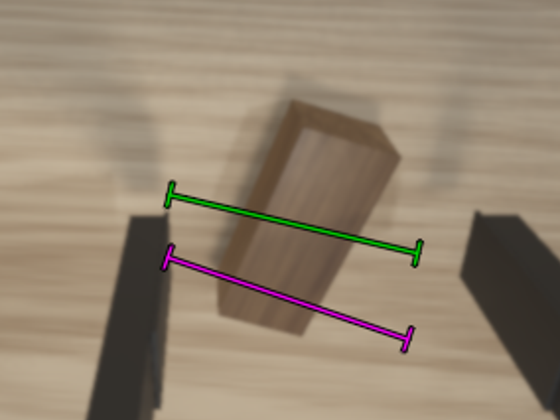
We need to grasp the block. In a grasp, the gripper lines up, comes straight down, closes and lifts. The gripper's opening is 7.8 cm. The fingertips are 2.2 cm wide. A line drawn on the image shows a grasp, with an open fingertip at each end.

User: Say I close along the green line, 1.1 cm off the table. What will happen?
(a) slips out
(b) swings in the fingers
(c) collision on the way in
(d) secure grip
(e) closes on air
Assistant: d
